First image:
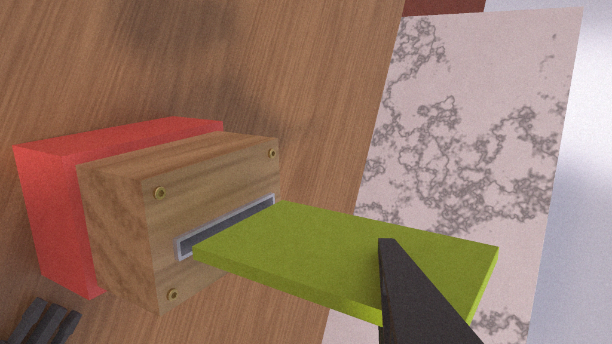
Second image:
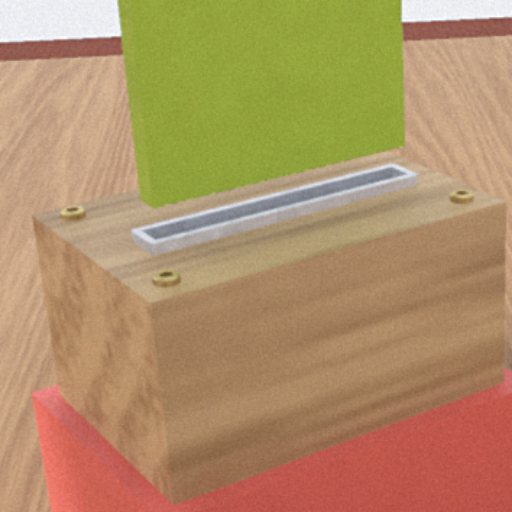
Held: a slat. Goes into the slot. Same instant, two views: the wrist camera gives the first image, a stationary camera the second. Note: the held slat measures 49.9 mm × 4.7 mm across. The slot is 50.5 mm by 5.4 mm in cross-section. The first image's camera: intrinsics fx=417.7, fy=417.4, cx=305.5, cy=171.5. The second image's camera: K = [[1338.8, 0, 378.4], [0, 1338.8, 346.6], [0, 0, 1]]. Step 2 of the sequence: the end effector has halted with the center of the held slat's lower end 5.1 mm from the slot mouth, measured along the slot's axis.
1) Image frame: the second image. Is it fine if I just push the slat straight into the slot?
Yes. It's lined up and straight, so guide it straight in.
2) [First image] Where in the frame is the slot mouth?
(232, 223)
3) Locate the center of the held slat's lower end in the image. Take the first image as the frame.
(242, 225)
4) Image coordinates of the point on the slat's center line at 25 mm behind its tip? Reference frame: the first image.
(298, 240)
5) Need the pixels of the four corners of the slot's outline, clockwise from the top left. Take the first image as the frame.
(179, 242), (272, 196), (273, 208), (181, 256)
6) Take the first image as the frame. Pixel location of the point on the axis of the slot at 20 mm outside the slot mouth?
(274, 234)
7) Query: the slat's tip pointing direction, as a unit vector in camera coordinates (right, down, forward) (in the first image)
[-0.84, -0.14, 0.53]
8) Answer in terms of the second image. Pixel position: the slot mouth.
(280, 201)
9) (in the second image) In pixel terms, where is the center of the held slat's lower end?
(278, 172)
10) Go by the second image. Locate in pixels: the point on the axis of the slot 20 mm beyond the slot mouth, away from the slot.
(273, 87)
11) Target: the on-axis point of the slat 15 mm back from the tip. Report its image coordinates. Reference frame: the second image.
(273, 87)
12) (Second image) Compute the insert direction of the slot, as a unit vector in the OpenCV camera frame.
[0.03, 0.89, 0.45]
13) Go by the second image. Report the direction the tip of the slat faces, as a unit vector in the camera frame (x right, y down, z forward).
[0.03, 0.89, 0.45]
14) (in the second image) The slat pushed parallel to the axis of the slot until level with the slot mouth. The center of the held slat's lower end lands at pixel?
(280, 201)
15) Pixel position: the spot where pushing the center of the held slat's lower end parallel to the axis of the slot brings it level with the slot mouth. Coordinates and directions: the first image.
(232, 223)
